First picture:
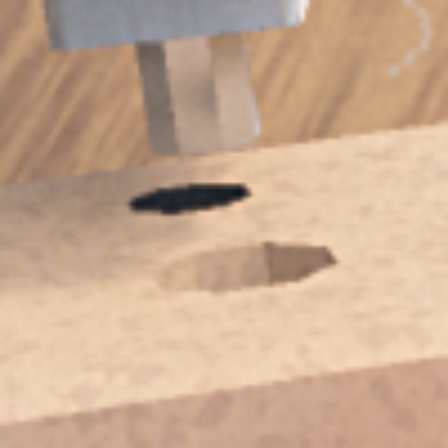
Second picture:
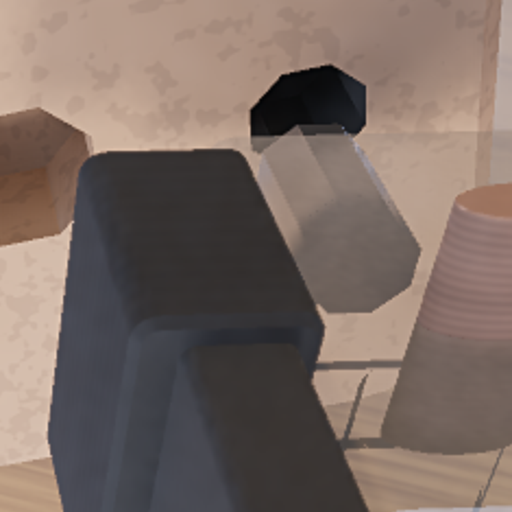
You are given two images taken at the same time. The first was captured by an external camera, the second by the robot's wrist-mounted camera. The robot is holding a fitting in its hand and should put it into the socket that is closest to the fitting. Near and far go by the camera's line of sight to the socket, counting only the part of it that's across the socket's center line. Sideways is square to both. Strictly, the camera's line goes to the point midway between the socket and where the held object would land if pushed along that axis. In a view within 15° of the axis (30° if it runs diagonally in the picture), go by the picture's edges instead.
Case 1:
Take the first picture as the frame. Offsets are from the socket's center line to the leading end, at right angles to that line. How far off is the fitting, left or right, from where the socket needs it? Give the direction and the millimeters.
1.5 mm right
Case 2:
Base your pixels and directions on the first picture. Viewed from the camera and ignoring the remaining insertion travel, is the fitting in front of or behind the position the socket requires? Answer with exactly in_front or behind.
in_front
